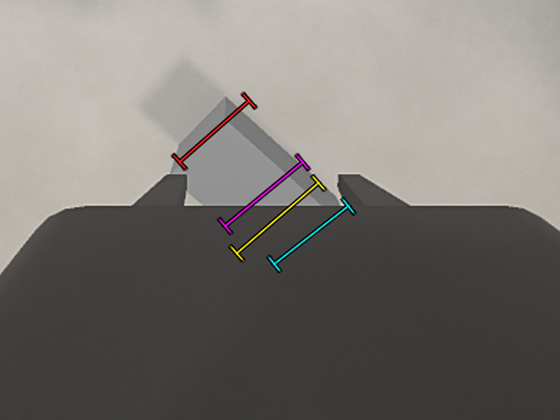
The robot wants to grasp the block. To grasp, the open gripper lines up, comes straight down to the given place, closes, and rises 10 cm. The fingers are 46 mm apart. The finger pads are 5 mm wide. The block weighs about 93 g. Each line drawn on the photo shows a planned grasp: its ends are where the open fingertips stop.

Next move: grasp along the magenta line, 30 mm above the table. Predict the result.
It's held firmly, and lifts cleanly.
